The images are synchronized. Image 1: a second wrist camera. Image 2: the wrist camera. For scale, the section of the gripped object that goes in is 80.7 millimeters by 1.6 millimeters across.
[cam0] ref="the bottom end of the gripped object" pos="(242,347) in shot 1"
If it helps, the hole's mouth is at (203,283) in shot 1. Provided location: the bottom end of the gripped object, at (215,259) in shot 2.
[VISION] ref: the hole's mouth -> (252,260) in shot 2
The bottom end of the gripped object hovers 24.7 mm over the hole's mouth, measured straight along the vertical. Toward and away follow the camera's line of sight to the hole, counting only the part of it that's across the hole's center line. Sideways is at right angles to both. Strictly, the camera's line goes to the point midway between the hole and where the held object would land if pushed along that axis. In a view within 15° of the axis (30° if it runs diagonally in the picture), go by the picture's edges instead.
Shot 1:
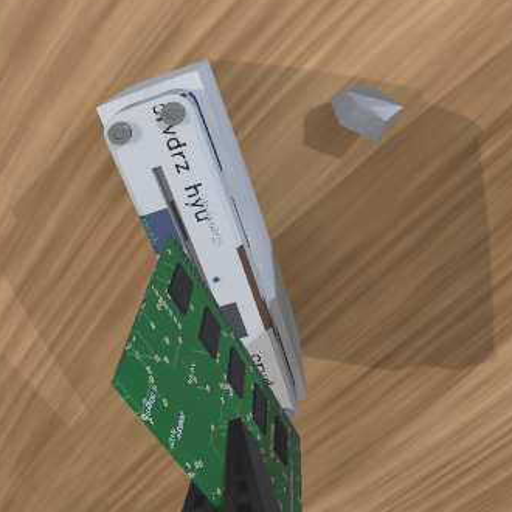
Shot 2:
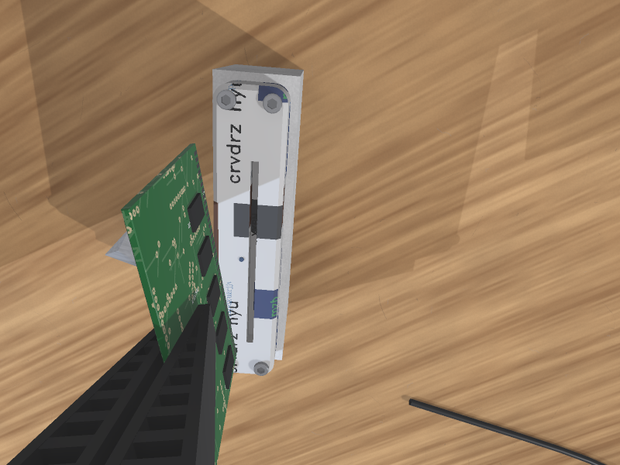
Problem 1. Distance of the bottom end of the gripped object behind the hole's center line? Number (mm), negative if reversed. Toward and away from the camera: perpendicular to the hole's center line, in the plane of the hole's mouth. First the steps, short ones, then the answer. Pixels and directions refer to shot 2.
Shot 2: leading end at (215,259), hole at (252,260)
Shot 1: leading end at (242,347), hole at (203,283)
Let g be the gap along the axis, d the offset away from shot 2's camera, and s the offset to the right in shot 2
s ≈ -12.7 mm
In shot 2 it looks 3.2 mm out along the axis: 0.46 g + 0.88 d + 0.07 s = 3.2
In shot 1 it looks 17.2 mm out along the axis: 0.47 g - 0.87 d + 0.14 s = 17.2
Solving: g = 24.9 mm, d = -8.4 mm
Answer: -8.4
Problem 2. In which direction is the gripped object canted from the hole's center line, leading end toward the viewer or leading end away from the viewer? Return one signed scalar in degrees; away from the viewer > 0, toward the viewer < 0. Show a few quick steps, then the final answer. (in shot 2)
Leading end at (215,259)
20 mm back along its center line: (205,288)
If it were straight, that would be at (202,288)
The difference has a component of 1.1 px toward the viewer
At about 2.81 px/mm, that's 1.1 / 2.81 = 0.4 mm
Its back end leans asin(0.4 / 20) = 1° that way, so its leading end points away from the viewer
Answer: 1
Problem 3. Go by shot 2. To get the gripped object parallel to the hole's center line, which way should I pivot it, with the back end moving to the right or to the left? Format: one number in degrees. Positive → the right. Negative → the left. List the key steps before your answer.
Leading end at (215,259)
20 mm back along its center line: (205,288)
If it were straight, that would be at (202,288)
The difference has a component of 3.1 px to the right
At about 3.34 px/mm, that's 3.1 / 3.34 = 0.9 mm
Its back end leans asin(0.9 / 20) = 3° that way, so its leading end points to the left
Answer: -3
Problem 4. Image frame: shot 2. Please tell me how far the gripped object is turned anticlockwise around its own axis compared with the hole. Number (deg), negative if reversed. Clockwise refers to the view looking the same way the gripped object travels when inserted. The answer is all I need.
10
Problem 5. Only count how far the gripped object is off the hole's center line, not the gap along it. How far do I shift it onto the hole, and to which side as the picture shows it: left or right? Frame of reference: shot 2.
12.7 mm to the right
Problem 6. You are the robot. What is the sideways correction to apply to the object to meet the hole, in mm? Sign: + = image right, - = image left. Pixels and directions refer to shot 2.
+12.7 mm
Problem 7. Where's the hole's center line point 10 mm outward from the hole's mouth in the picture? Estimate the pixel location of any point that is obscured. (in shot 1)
(201,298)
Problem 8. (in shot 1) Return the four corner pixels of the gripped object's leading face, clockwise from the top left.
(171,241), (176,238), (297,432), (293,434)
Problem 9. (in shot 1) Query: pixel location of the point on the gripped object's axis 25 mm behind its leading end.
(238,405)
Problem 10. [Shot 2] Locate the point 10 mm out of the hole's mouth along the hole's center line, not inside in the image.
(248,271)
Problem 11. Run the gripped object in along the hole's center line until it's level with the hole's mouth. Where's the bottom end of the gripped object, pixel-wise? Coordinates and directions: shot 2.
(228,231)
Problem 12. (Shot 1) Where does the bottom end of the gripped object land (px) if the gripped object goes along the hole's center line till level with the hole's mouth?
(242,305)
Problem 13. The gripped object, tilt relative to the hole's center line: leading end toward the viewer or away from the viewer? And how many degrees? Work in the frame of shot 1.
Toward, 1°
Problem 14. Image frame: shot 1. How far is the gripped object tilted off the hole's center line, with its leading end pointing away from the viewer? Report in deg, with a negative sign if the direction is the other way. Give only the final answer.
-1
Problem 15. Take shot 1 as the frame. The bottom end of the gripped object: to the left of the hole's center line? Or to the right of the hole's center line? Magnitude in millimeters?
Right, 13.2 mm
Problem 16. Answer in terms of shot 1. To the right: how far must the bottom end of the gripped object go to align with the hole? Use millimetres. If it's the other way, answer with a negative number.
-13.2
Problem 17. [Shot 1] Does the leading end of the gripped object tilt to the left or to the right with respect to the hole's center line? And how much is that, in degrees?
Right, 3°
